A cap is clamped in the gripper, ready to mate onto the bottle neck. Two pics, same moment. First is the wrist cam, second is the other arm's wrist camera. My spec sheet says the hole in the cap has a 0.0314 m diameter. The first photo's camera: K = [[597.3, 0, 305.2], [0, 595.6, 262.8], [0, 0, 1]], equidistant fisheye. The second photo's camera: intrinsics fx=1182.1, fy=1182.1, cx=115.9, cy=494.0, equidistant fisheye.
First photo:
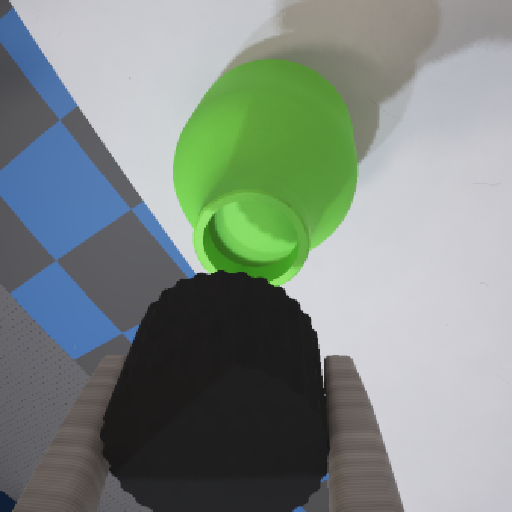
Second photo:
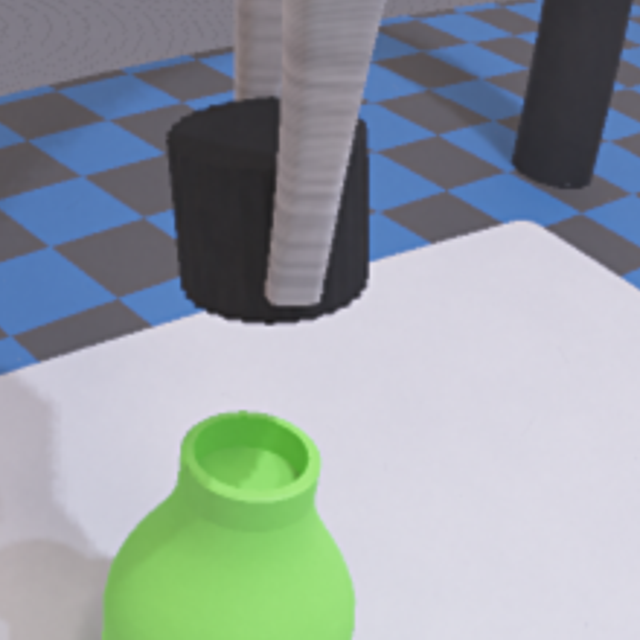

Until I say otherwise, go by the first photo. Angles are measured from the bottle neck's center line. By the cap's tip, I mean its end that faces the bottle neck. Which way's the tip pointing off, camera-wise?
Away from the camera.

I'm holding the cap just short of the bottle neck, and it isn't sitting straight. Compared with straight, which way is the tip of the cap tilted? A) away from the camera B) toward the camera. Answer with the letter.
A

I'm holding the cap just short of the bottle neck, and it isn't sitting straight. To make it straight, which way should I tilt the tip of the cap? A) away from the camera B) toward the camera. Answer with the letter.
B

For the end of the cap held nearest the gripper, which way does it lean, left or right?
right

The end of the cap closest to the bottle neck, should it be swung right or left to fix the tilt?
It should be swung right.
